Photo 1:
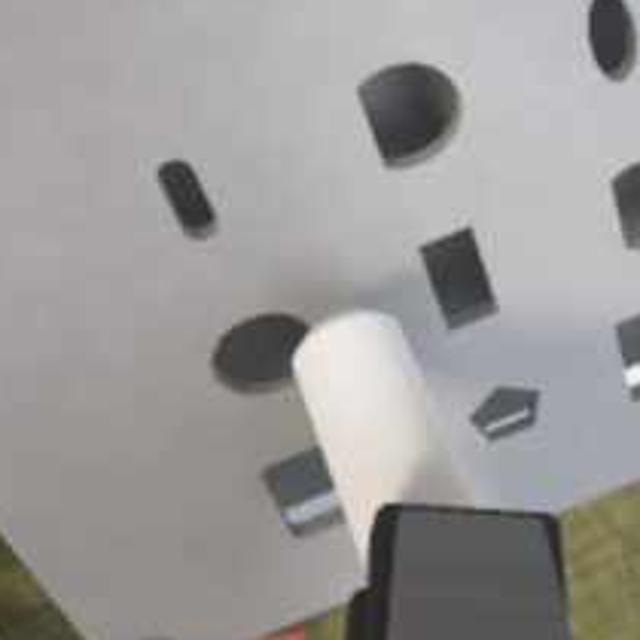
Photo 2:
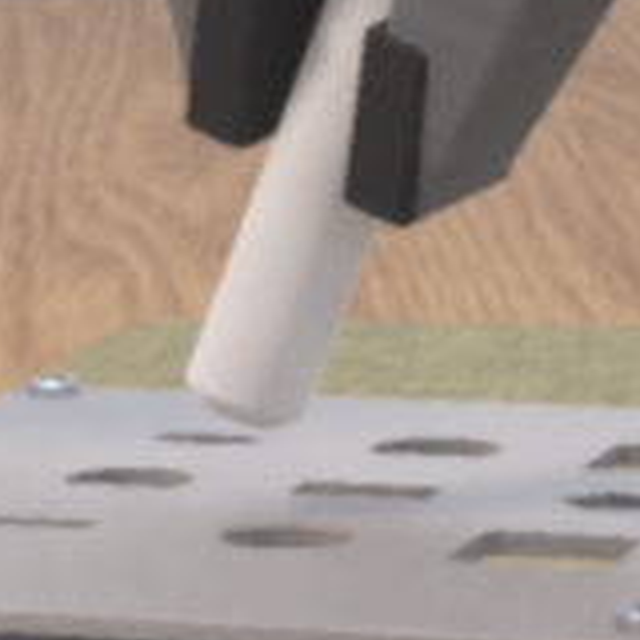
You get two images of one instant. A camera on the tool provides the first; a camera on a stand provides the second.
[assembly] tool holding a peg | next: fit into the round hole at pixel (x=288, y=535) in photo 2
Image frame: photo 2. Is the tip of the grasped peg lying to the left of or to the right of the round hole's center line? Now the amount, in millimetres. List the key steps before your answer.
Tip at [239, 413], round hole at [288, 535]
Gap along the axis ≈ 8.4 mm
Pushed straight in, it lands at [239, 512]
Its miss has a component of 49.3 px left
Scale that way ≈ 12.28 px/mm
Offset = 49.3 / 12.28 = 4.0 mm
So: 4.0 mm left
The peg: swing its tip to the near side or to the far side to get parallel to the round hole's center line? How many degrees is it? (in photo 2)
4 deg to the near side
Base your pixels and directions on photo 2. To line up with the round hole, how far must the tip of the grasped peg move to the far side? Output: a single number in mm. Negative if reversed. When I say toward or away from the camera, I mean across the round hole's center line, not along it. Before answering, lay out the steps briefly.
Photo 2: tip at [239, 413], round hole at [288, 535]
Photo 1: tip at [340, 332], round hole at [267, 357]
Let g be the gap along the axis, d the offset away from photo 2's camera, and s the offset to the right in photo 2
s ≈ -4.0 mm
In photo 2 it looks 10.2 mm out along the axis: 0.98 g + 0.19 d = 10.2
In photo 1 it looks 7.0 mm across the axis (right is positive): 0.87 d + 0.49 s = 7.0
Solving: g = 8.4 mm, d = 10.3 mm
So: -10.3
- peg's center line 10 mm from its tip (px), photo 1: [377, 427]
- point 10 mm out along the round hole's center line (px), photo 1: [282, 427]
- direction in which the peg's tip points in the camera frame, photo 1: [-0.37, -0.72, 0.59]
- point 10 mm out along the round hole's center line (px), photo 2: [288, 414]
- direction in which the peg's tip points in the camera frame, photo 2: [-0.29, 0.89, 0.35]
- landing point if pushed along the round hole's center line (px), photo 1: [324, 276]
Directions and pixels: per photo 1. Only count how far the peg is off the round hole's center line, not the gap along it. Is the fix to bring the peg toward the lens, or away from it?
Away from the lens, 8.2 mm.
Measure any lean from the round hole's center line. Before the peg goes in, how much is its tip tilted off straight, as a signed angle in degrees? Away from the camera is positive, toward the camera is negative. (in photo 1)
-20°
